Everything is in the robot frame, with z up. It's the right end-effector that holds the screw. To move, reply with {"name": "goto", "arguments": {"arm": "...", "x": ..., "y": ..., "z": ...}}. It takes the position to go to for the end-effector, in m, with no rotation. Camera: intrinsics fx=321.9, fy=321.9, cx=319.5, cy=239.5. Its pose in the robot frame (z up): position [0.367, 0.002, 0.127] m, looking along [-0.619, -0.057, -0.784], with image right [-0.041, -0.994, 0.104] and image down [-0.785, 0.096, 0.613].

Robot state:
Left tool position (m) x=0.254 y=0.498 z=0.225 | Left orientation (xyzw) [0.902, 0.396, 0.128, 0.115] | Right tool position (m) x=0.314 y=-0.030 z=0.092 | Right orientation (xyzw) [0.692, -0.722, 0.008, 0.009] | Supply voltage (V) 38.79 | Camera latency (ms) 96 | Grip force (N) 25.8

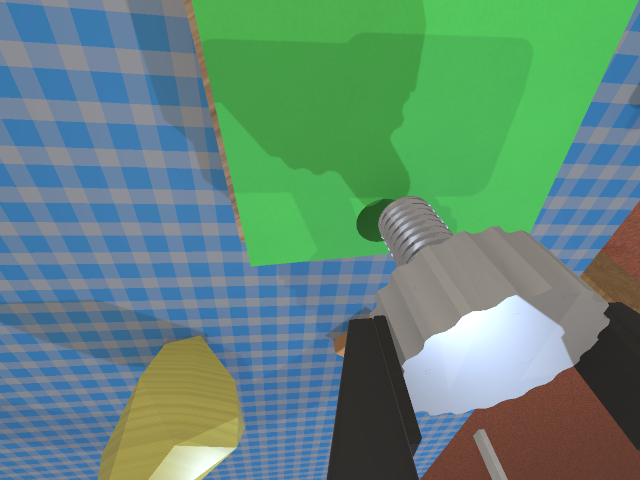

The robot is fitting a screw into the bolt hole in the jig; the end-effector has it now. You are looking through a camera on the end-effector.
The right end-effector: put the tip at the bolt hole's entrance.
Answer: {"name": "goto", "arguments": {"arm": "right", "x": 0.308, "y": -0.026, "z": 0.085}}
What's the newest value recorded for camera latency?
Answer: 96 ms
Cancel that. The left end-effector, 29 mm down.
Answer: {"name": "goto", "arguments": {"arm": "left", "x": 0.254, "y": 0.498, "z": 0.196}}
